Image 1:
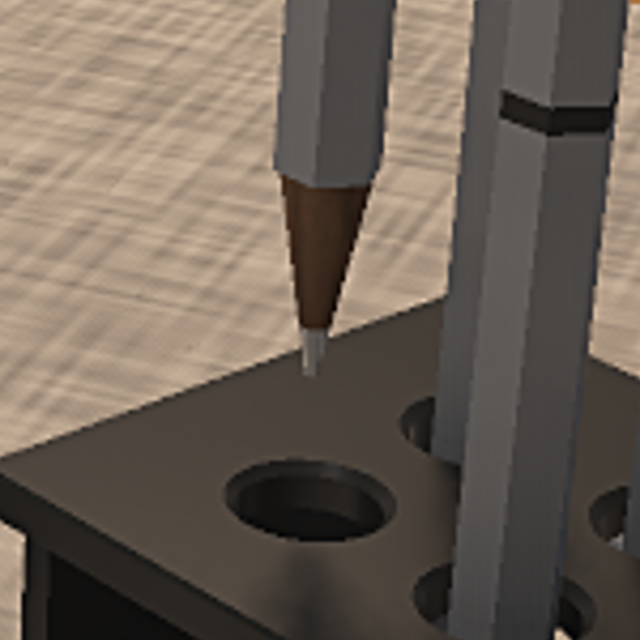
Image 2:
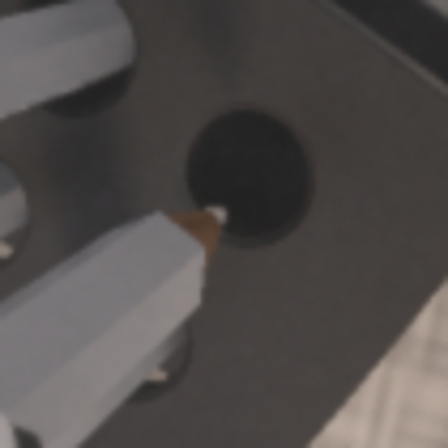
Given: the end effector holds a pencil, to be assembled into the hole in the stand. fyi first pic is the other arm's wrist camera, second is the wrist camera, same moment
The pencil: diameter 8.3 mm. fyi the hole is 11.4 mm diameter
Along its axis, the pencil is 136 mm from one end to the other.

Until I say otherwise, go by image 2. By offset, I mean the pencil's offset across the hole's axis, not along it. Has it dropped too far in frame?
Yes

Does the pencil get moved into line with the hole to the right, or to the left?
left
